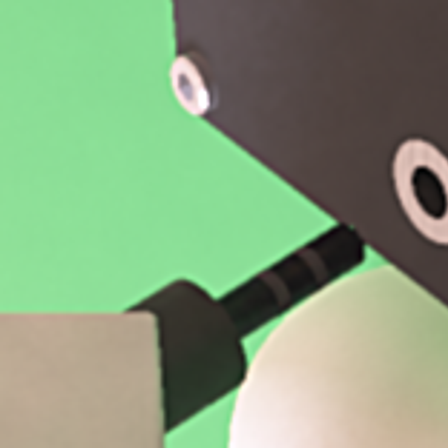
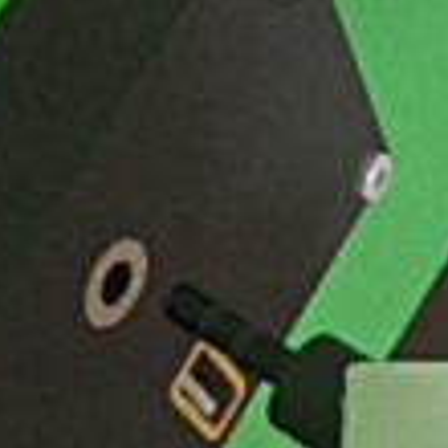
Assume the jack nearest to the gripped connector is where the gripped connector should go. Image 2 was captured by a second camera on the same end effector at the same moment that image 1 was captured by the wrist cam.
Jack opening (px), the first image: (430, 192)
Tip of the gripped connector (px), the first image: (354, 240)
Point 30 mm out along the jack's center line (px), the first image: (72, 360)
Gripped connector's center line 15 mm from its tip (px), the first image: (194, 341)
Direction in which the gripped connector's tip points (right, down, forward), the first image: [0.80, -0.51, 0.31]
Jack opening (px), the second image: (116, 283)
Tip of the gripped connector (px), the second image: (173, 298)
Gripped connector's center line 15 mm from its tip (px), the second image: (313, 387)
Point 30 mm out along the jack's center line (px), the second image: (421, 429)
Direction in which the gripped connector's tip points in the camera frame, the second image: [-0.80, -0.51, 0.30]
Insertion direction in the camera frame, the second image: [-0.87, -0.42, 0.25]
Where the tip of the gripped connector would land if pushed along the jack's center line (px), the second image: (111, 269)
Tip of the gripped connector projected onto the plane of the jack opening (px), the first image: (424, 207)
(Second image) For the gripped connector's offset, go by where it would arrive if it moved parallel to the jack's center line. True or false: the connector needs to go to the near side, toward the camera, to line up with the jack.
False
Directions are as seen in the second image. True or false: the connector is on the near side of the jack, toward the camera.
True
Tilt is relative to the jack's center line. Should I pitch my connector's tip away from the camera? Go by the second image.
No.
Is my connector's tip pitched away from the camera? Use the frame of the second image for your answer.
Yes.
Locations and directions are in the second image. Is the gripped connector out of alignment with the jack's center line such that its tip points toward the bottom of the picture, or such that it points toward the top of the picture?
Up
